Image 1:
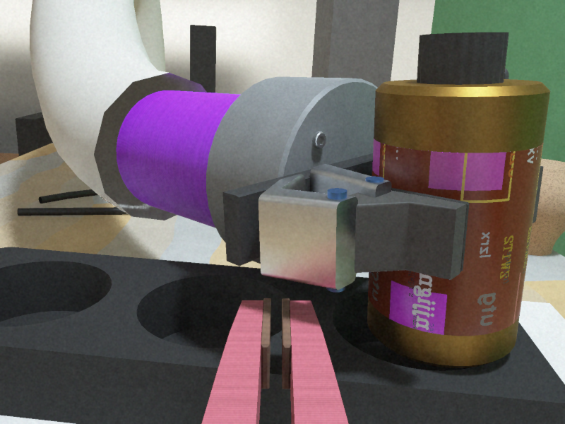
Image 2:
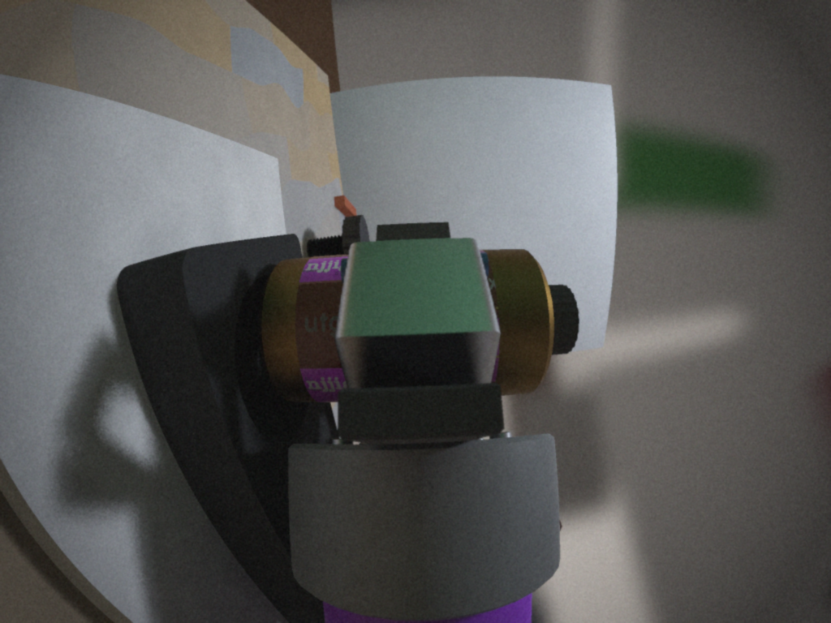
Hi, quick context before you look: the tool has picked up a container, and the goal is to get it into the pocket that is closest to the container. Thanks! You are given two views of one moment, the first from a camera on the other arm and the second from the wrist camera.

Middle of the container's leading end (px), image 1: (438, 330)
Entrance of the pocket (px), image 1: (411, 324)
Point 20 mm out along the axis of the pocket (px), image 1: (419, 266)
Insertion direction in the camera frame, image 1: [-0.05, 0.96, 0.28]
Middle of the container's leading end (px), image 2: (286, 330)
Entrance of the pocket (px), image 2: (280, 358)
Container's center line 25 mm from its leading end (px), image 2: (365, 327)
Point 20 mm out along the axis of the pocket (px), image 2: (343, 353)
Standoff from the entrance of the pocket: 0.16 cm
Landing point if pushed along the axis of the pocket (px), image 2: (282, 330)
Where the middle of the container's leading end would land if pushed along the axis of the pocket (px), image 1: (437, 334)
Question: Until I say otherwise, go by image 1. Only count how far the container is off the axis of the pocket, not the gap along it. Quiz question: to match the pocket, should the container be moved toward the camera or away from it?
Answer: Away from it
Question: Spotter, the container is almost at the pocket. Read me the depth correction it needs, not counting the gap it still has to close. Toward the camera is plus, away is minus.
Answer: -3.3 mm
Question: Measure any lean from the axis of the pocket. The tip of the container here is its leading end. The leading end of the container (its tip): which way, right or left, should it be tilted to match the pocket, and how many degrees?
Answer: Left, 3.5°
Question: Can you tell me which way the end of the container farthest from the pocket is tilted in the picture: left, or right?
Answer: Left
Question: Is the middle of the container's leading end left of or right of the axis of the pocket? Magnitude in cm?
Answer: 0.81 cm right
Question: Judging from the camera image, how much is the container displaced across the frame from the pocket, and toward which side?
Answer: 8.1 mm toward the right
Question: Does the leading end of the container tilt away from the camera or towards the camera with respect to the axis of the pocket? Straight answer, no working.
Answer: Away
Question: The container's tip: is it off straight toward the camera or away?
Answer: Away, by 2.4°.
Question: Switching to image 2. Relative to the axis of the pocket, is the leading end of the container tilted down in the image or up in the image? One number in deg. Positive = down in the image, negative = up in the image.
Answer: -3.3
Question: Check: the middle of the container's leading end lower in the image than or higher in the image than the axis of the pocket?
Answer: Higher
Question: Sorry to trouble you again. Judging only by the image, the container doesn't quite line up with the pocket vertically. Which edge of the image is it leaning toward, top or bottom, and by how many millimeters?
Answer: Top, 8.3 mm
